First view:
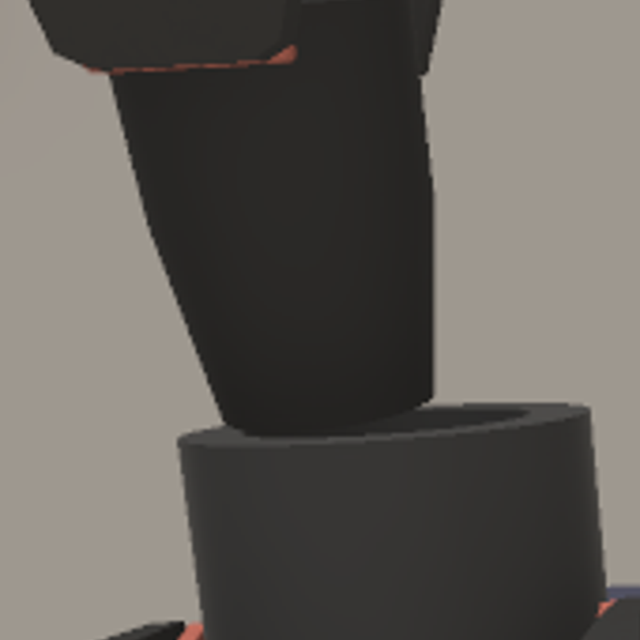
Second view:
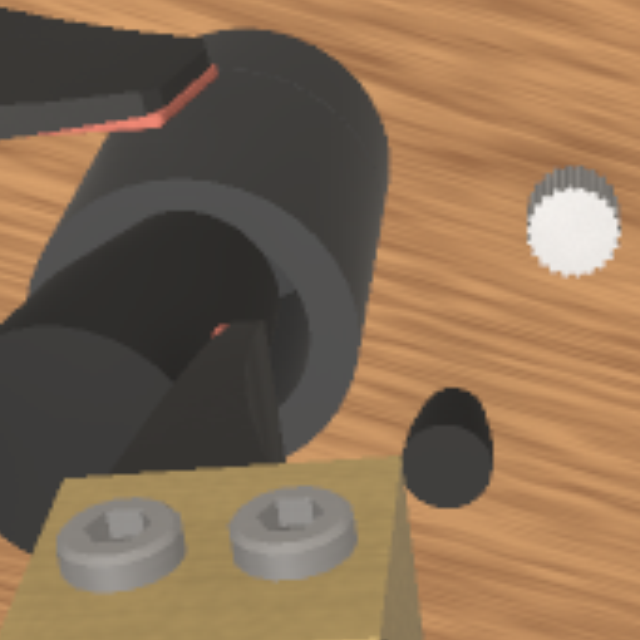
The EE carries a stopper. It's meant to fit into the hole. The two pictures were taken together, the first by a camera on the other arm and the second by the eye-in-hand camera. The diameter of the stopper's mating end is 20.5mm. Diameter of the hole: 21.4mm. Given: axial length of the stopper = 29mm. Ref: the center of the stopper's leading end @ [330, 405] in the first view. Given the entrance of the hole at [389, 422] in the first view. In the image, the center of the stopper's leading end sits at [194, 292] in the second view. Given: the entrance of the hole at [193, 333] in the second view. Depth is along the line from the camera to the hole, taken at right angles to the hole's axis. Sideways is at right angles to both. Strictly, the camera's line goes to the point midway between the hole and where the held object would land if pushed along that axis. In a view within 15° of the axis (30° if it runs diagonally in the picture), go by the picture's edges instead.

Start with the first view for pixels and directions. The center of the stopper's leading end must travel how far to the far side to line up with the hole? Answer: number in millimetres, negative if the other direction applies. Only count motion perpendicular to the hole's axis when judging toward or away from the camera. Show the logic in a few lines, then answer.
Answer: The first view: leading end at [330, 405], hole at [389, 422]
The second view: leading end at [194, 292], hole at [193, 333]
Let g be the gap along the axis, d the offset away from the first view's camera, and s the offset to the right in the first view
s ≈ -4.2 mm
In the first view it looks 1.6 mm out along the axis: 1.0 g + 0.08 d = 1.6
In the second view it looks -1.2 mm across the axis (right is positive): 0.69 d + 0.72 s = -1.2
Solving: g = 1.4 mm, d = 2.6 mm
=> -2.6
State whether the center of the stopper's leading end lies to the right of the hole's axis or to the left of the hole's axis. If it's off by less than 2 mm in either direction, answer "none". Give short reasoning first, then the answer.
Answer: Leading end at [330, 405], hole at [389, 422]
Gap along the axis ≈ 1.4 mm
Pushed straight in, it lands at [332, 423]
Its miss has a component of 56.3 px left
Scale that way ≈ 13.52 px/mm
Offset = 56.3 / 13.52 = 4.2 mm
=> left
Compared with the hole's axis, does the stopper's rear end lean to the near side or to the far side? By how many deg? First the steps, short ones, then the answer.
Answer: If it were straight, the stopper would be seen about 86° from end-on
It's seen about 78° from end-on
Its rear end leans 86 - 78 = 8° to the near side, so its leading end points to the far side
=> near side, 8°
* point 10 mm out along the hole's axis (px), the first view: [373, 289]
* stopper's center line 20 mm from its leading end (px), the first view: [280, 138]
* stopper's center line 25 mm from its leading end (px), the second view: [95, 424]
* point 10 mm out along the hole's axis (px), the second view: [175, 383]
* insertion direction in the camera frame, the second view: [-0.03, -0.46, 0.89]
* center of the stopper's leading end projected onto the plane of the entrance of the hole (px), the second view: [196, 285]
